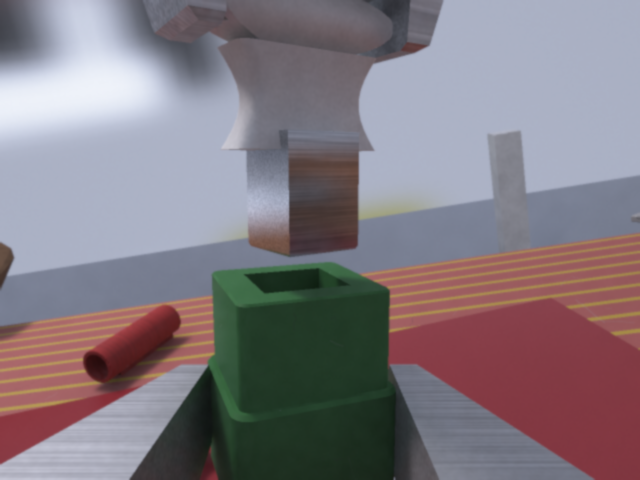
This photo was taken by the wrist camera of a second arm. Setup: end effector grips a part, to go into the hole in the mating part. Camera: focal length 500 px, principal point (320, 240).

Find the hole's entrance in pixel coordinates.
(294, 279)
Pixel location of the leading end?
(302, 247)
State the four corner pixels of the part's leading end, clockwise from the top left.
(251, 246), (312, 239), (355, 248), (290, 257)
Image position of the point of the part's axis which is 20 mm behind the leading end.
(301, 135)
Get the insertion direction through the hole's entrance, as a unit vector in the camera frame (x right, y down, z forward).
[0.00, 0.99, 0.15]
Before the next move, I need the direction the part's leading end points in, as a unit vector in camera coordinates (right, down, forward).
[0.00, 0.99, 0.15]
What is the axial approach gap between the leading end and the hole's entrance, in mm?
7
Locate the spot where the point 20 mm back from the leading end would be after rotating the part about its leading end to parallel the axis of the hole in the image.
(301, 135)
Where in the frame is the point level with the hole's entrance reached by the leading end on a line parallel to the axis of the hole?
(302, 285)
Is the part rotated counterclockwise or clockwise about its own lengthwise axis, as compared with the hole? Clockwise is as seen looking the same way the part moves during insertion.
counterclockwise
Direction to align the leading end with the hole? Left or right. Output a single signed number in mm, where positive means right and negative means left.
-1
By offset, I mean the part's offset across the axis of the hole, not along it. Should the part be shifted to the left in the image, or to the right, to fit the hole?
It should be shifted to the left.
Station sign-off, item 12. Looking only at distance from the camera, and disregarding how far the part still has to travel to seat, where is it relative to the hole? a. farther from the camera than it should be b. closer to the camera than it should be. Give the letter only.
b
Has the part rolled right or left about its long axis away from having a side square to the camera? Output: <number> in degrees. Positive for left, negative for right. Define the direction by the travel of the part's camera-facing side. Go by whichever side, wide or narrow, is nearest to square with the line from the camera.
-33
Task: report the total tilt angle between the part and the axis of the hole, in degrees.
0
